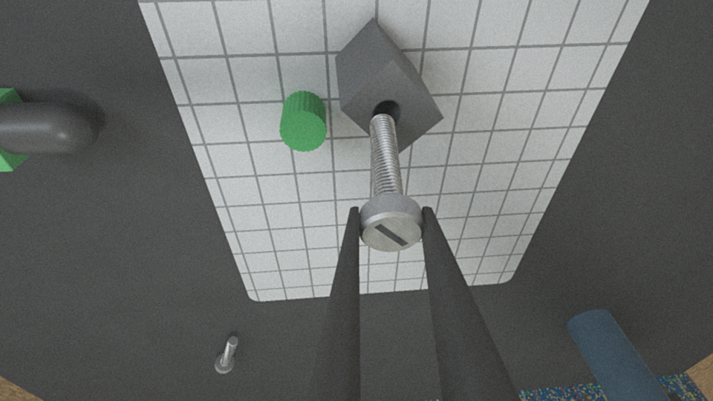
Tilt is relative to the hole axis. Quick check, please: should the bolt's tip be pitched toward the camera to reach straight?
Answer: No
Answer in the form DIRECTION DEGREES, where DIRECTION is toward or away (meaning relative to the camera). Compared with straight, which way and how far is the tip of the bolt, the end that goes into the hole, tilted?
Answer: toward 4
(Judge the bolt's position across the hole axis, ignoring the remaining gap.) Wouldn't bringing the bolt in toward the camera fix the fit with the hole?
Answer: Yes
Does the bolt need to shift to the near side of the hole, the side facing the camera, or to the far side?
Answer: near
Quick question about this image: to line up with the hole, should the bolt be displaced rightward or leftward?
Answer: It should be displaced rightward.
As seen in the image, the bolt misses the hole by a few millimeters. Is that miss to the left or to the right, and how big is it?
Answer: To the left, 3.8 mm
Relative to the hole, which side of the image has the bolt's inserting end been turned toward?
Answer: Right
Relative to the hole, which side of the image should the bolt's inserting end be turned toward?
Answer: Left
